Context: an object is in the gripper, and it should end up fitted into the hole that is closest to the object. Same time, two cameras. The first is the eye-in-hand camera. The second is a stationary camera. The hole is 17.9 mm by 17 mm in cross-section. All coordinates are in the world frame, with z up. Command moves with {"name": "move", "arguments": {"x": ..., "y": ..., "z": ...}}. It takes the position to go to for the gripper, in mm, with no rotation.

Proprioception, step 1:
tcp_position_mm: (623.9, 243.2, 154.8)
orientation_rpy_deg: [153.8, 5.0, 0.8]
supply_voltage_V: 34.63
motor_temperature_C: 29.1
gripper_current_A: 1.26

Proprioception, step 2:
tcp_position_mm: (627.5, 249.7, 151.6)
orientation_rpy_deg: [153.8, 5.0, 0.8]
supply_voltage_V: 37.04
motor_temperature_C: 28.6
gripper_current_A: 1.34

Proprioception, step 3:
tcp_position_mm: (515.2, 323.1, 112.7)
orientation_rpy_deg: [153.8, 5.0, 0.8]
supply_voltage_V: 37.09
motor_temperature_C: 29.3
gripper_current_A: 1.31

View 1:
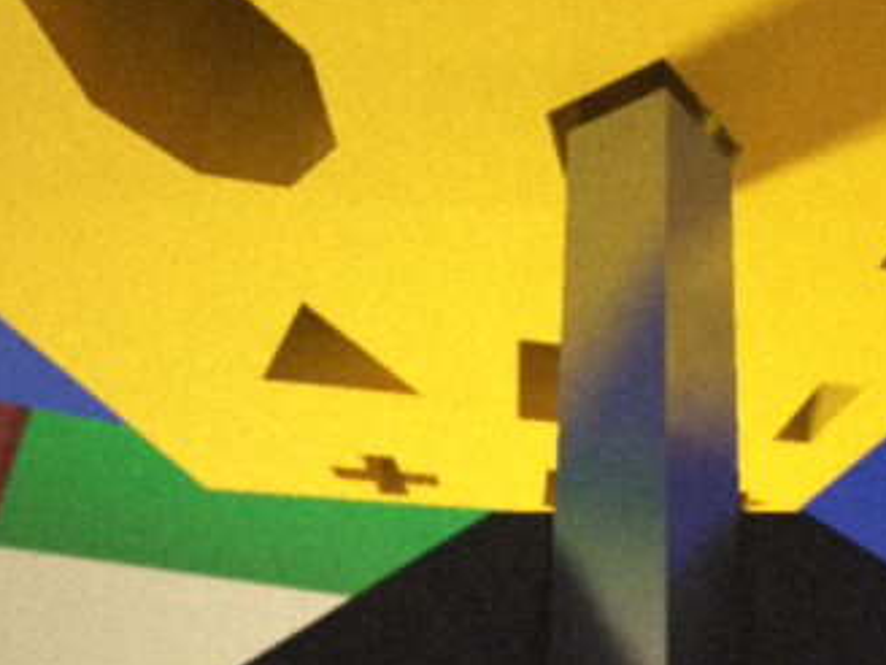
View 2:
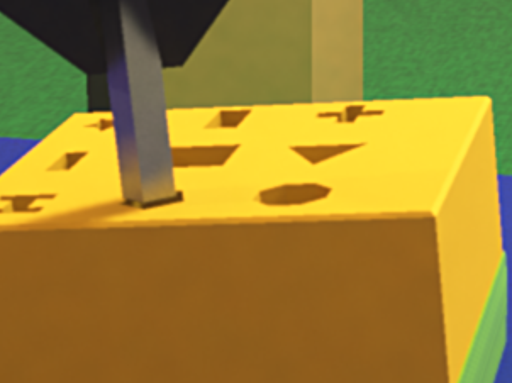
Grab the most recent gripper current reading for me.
1.31 A

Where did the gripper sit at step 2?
(627.5, 249.7, 151.6)

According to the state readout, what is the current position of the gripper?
(515.2, 323.1, 112.7)
